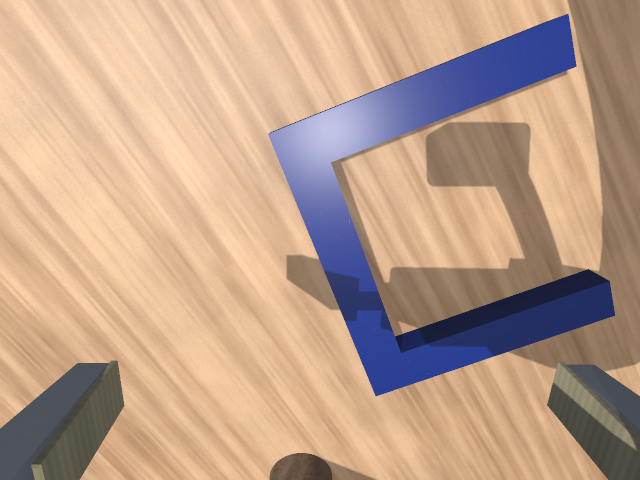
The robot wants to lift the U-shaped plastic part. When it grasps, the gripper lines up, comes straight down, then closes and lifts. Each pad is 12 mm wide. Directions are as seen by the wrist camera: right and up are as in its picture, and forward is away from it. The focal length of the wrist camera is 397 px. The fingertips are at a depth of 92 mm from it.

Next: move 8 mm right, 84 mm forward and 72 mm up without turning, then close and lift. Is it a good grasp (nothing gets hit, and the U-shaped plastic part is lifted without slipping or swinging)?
Yes

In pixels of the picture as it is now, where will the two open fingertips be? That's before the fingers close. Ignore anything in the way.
[234, 149] and [459, 155]
